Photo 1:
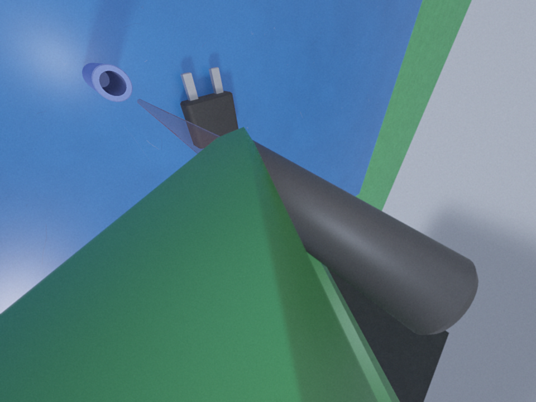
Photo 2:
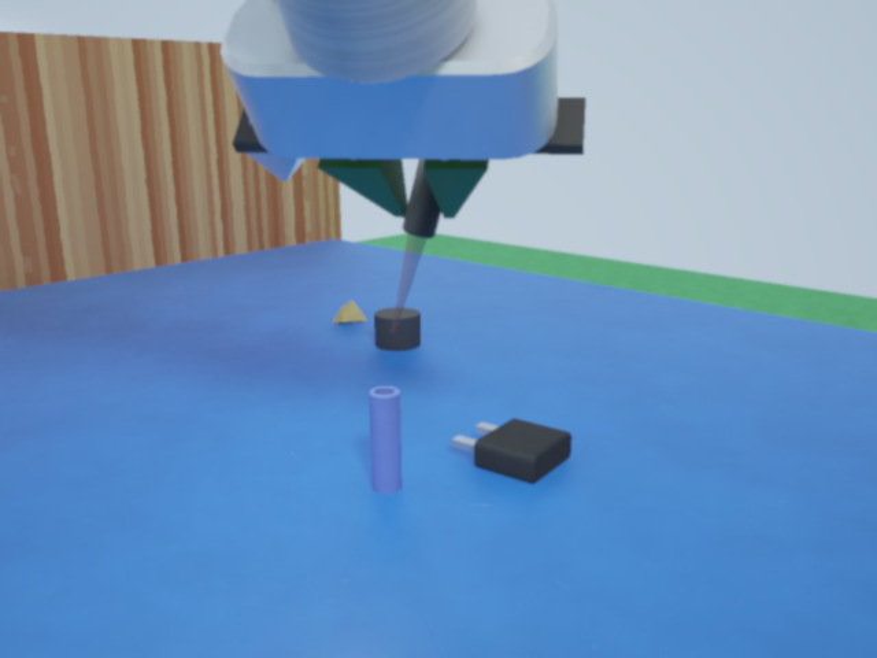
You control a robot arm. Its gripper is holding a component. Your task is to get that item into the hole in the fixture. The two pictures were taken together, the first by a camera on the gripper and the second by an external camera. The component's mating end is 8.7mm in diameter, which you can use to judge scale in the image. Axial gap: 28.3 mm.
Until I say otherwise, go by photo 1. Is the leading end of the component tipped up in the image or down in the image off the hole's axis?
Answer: up
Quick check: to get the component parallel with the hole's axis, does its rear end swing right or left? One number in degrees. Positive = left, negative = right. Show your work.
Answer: Leading end at (139, 101)
50 mm back along its center line: (235, 163)
If it were straight, that would be at (202, 132)
The difference has a component of 31.9 px right
At about 3.87 px/mm, that's 31.9 / 3.87 = 8.2 mm
Its rear end leans asin(8.2 / 50) = 9° that way, so its leading end points left
Answer: +9
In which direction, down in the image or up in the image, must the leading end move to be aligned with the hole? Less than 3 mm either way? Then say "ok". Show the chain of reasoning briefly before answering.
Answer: Leading end at (139, 101), hole at (113, 83)
Gap along the axis ≈ 28.3 mm
Pushed straight in, it lands at (123, 93)
Its miss has a component of 10.6 px down in the image
Scale that way ≈ 2.73 px/mm
Offset = 10.6 / 2.73 = 3.9 mm
Answer: up
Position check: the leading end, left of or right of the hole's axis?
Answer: right
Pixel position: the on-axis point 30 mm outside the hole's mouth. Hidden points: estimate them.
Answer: (129, 90)
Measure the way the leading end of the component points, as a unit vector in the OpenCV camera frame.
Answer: [-0.75, -0.52, 0.41]
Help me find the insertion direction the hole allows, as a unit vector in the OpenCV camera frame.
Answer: [-0.65, -0.43, 0.63]
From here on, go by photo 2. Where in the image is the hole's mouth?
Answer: (384, 391)
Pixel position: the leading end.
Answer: (392, 332)
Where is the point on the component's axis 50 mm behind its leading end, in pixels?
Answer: (420, 225)
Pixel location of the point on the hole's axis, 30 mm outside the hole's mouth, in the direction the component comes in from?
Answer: (382, 328)
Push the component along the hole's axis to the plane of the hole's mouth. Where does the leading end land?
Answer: (394, 391)
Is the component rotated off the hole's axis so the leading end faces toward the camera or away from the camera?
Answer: away
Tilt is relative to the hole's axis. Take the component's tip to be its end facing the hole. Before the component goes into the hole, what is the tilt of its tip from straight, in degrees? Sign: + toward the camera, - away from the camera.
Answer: -2°
